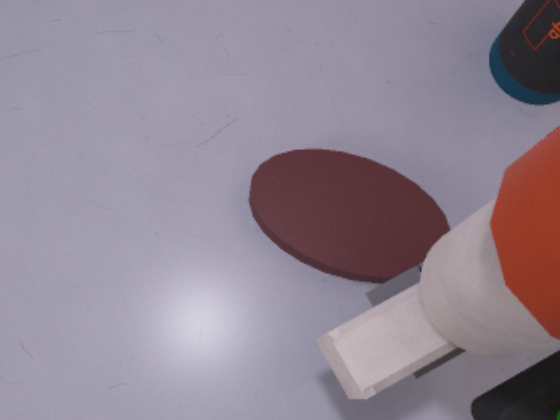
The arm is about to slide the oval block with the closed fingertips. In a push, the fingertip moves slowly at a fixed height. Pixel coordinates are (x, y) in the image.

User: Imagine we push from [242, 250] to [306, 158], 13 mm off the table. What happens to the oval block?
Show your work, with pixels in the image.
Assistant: In the image, it goes mostly up.
The center of mass is at [346, 216].
The push's line passes left of the center of mass.
Pushing up, left of the center of mass, turns it clockwise.
Answer: It slides, and turns clockwise by about 40° (seen from above).
